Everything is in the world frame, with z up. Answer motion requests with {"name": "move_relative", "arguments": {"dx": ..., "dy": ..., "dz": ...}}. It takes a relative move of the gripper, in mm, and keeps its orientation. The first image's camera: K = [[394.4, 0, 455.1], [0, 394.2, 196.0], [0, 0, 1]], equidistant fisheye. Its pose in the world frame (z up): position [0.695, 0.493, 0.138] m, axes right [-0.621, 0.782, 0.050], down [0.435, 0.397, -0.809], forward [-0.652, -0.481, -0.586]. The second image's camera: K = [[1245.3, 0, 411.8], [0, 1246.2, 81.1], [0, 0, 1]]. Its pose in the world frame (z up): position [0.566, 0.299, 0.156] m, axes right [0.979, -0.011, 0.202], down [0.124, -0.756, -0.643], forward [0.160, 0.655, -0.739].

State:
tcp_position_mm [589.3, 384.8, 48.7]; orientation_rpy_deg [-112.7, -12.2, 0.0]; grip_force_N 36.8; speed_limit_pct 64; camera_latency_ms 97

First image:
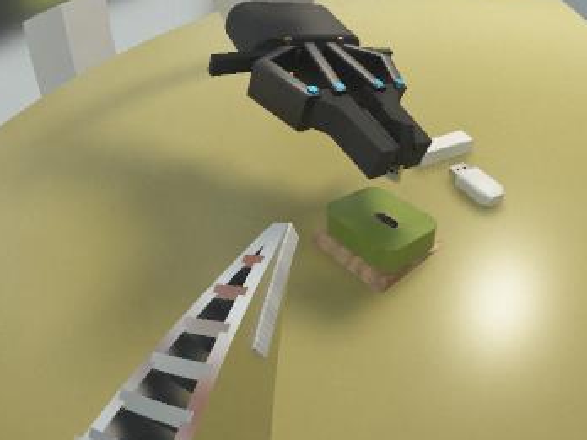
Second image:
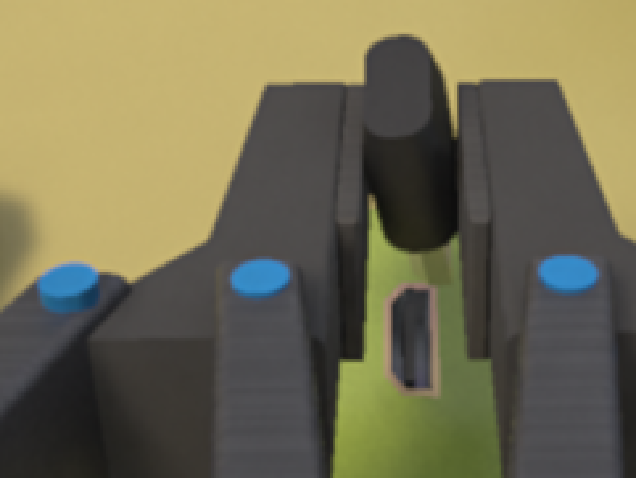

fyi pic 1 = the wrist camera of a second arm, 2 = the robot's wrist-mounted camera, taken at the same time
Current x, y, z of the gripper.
[589.3, 384.8, 48.7]

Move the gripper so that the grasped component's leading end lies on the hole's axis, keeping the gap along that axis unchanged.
{"name": "move_relative", "arguments": {"dx": -0.9, "dy": 0.1, "dz": -0.1}}
